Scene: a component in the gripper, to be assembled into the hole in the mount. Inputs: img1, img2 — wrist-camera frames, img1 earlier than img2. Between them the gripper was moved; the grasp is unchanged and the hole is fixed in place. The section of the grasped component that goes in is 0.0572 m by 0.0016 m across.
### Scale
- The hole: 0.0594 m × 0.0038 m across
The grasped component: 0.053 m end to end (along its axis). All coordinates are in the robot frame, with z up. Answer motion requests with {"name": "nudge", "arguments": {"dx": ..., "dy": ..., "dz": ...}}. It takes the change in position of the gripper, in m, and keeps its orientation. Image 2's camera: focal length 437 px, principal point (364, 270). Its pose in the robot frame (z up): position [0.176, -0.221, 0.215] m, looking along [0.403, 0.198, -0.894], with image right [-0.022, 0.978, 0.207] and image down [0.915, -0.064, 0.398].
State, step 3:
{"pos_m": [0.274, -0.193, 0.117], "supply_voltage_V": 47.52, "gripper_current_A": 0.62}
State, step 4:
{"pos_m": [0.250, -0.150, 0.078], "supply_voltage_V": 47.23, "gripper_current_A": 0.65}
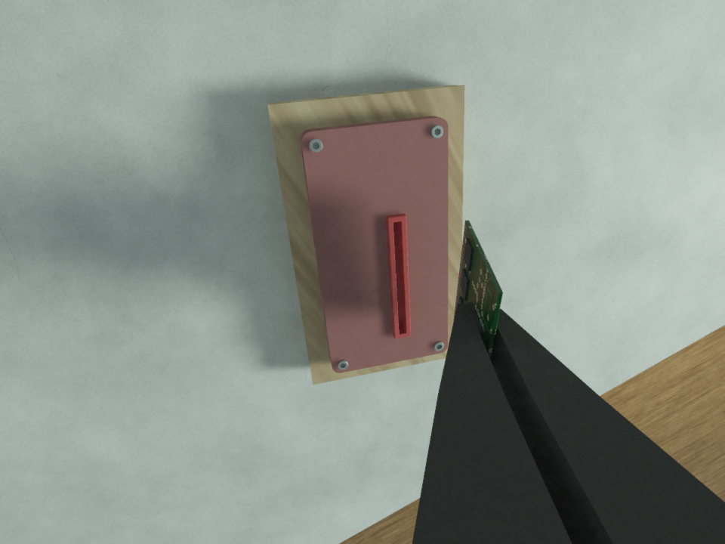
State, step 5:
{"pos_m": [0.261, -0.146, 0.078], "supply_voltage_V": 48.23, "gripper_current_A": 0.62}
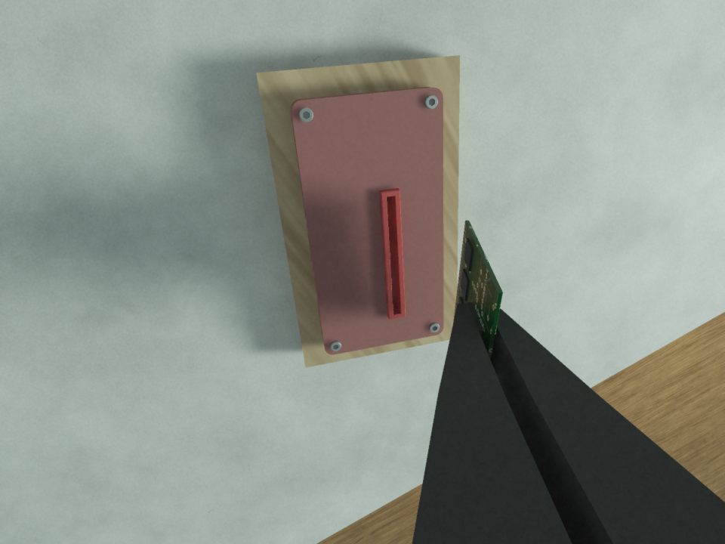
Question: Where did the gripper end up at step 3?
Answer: [0.274, -0.193, 0.117]
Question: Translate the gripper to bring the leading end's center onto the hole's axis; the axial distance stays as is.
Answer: {"name": "nudge", "arguments": {"dx": -0.004, "dy": -0.026, "dz": 0.000}}
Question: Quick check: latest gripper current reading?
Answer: 0.62 A
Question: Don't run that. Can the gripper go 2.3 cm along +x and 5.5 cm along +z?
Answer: {"name": "nudge", "arguments": {"dx": 0.023, "dy": 0.000, "dz": 0.055}}
